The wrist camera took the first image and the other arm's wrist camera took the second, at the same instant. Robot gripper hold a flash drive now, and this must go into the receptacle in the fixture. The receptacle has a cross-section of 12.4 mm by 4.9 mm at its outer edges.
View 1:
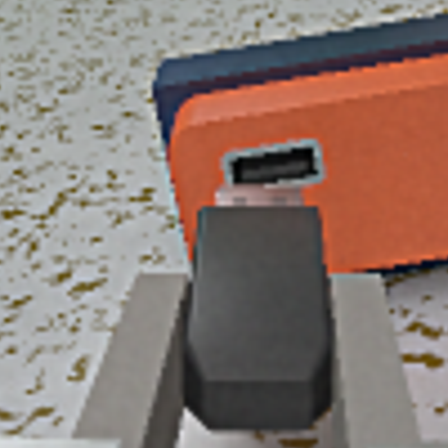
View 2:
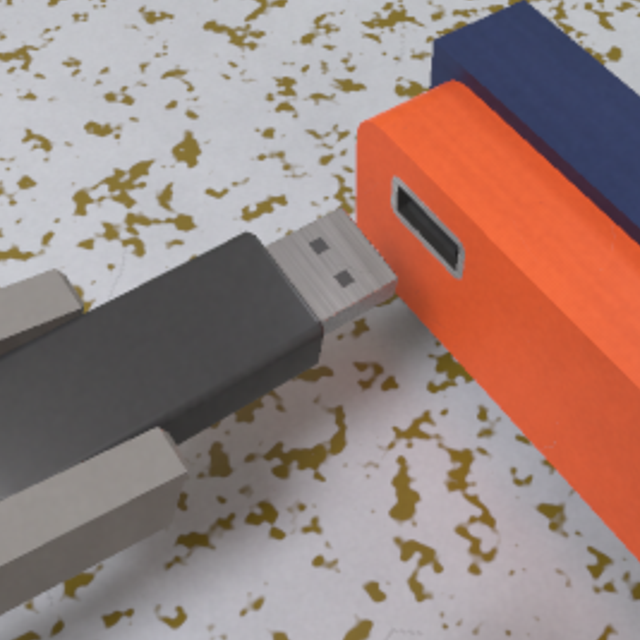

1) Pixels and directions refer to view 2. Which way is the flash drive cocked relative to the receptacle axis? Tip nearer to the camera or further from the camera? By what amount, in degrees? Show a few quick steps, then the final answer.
If it were straight, the flash drive would be seen about 68° from end-on
It's seen about 67° from end-on
Its tail end leans 68 - 67 = 1° nearer to the camera, so its tip points further from the camera
=> further, 1 degree
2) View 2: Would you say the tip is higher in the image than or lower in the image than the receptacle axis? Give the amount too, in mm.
higher, 0.8 mm
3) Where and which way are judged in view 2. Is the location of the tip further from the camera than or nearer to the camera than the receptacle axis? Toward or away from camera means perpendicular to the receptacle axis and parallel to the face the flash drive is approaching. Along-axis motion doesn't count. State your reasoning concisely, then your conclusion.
View 2: tip at (368, 250), receptacle at (427, 227)
View 1: tip at (260, 199), receptacle at (273, 167)
Let g be the gap along the axis, d the offset away from view 2's camera, and s the offset downward in view 2
s ≈ -0.8 mm
In view 2 it looks 7.6 mm out along the axis: 0.9 g + 0.43 d = 7.6
In view 1 it looks 4.6 mm out along the axis: 0.37 g + 0.86 d + 0.35 s = 4.6
Solving: g = 7.2 mm, d = 2.6 mm
=> further
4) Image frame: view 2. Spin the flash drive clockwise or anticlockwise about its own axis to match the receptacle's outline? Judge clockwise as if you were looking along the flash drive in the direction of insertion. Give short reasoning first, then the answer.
Across its tip, its midline runs from (340, 215) to (397, 287)
Matched to the receptacle, that would run from (340, 220) to (398, 282)
So it's rolled about 10° clockwise
=> anticlockwise
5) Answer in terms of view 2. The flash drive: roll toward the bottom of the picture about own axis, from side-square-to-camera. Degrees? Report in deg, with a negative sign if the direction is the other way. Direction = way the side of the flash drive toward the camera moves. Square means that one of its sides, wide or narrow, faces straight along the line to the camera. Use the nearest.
-24
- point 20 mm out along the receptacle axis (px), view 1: (272, 223)
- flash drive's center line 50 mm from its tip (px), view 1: (257, 386)
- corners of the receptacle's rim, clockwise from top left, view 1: (228, 159), (312, 145), (317, 176), (235, 189)
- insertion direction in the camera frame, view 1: [0.00, -0.34, 0.94]
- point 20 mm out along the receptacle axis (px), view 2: (289, 301)
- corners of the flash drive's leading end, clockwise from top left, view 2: (342, 205), (399, 277), (394, 296), (338, 225)
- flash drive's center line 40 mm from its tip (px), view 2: (65, 415)
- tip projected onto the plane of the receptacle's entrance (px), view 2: (415, 225)
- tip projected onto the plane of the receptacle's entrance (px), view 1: (261, 180)
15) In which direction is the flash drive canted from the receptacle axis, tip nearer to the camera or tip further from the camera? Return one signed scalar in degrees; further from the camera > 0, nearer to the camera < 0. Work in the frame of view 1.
0
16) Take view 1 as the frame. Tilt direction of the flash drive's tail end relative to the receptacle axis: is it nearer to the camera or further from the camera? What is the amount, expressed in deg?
0 degrees
